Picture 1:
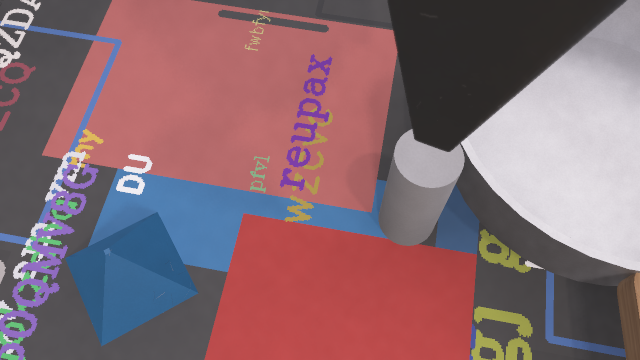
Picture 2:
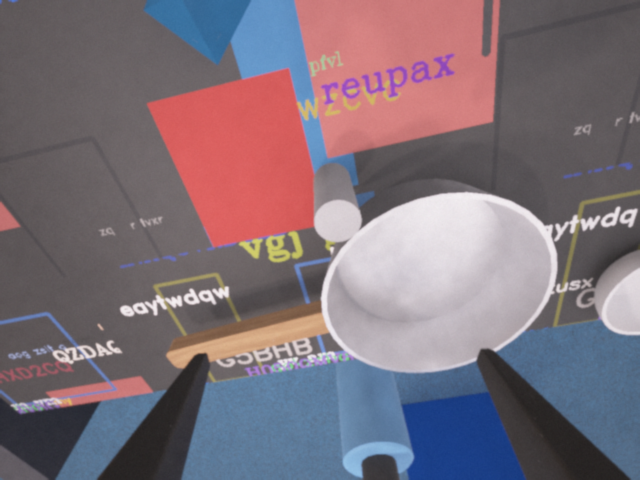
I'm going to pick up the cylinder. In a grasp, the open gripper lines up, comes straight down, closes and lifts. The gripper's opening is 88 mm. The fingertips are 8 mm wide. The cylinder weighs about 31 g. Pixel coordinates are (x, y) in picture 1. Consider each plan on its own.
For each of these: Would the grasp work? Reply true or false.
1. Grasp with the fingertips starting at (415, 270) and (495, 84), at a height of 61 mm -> false
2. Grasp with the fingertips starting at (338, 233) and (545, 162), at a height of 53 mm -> false
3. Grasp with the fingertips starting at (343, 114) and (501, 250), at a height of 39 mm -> true
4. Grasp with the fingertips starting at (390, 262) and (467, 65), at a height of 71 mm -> false
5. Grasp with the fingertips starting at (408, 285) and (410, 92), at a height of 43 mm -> true
